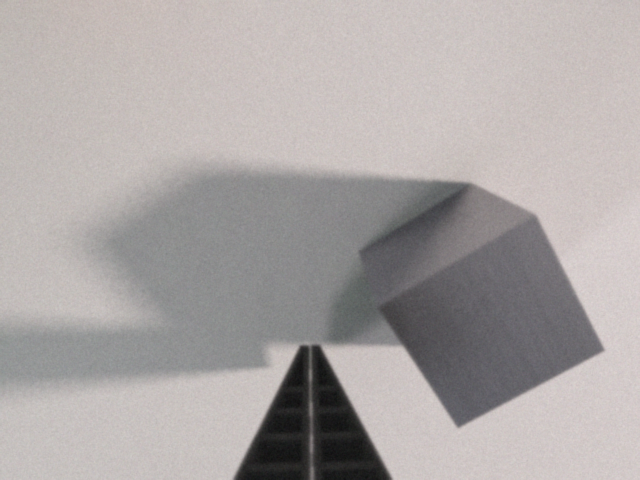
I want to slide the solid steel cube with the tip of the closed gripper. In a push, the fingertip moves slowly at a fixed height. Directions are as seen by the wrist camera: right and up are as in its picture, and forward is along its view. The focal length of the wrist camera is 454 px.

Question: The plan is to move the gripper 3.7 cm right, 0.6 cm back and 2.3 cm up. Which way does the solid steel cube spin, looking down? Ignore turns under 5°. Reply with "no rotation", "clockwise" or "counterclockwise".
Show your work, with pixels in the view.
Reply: The push goes from (310, 363) to (441, 287).
In the view, it goes mostly right.
The center of mass is at (465, 294). Projected to the push's height, it's at (452, 279).
The push's line passes through the center of mass.
Pushing right, through the center of mass, slides it with almost no turn.
Answer: no rotation
